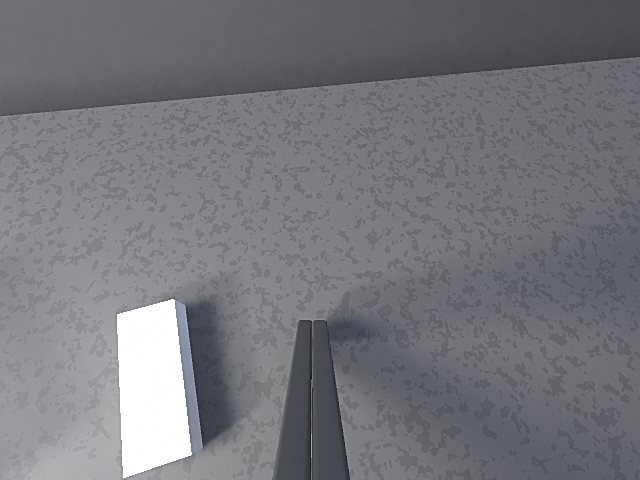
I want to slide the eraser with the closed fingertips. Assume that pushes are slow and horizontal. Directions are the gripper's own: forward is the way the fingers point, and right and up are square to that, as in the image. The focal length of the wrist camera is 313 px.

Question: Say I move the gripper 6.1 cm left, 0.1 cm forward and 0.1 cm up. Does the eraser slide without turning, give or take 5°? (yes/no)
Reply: no
